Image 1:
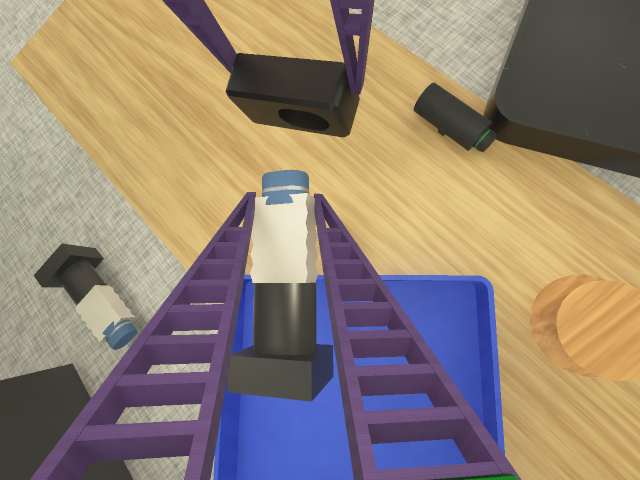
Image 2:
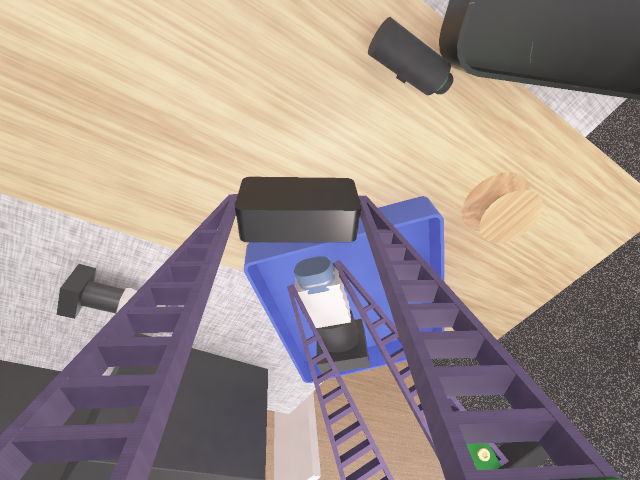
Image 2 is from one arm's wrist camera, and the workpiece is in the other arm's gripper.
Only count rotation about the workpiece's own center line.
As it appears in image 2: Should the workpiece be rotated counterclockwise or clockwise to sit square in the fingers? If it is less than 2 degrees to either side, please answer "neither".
counterclockwise
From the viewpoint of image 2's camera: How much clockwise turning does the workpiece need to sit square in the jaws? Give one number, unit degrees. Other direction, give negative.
-23
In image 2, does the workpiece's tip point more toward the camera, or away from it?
toward
